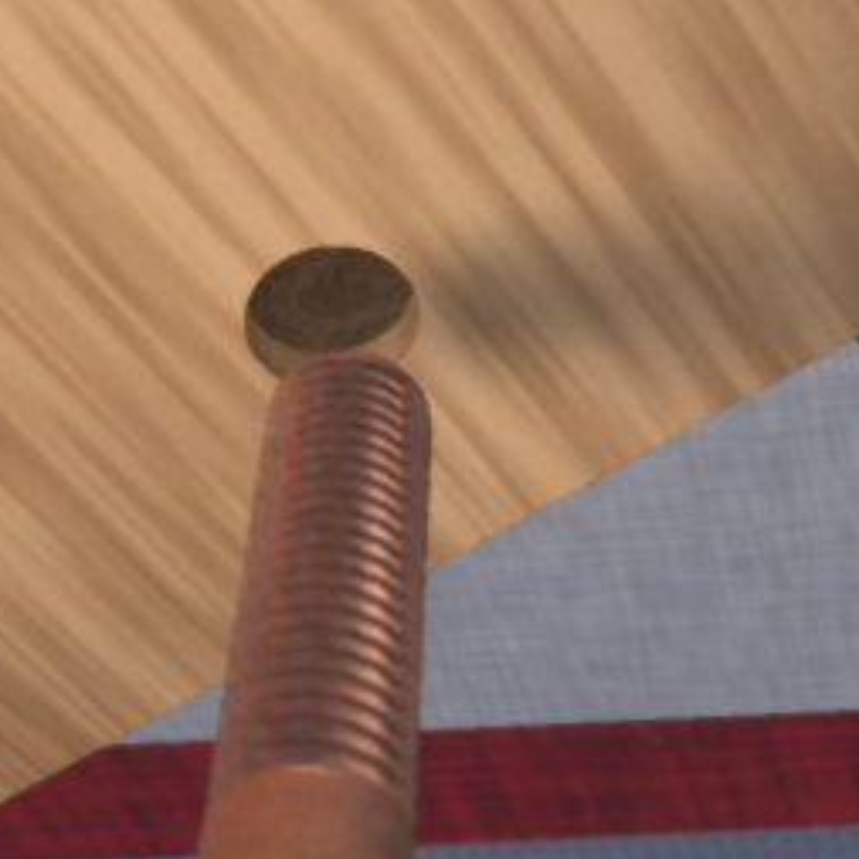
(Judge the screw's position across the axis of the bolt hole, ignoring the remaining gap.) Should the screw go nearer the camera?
No

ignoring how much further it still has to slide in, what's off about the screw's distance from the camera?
it's too close

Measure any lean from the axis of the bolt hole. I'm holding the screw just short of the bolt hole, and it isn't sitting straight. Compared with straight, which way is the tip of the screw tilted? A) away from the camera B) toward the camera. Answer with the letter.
A

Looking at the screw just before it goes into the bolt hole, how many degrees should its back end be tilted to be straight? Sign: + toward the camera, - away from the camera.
-4.3°

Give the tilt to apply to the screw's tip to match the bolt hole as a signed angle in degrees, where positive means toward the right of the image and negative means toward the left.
-6.6°

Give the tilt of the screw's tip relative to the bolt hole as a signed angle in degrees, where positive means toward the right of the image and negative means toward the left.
+6.6°
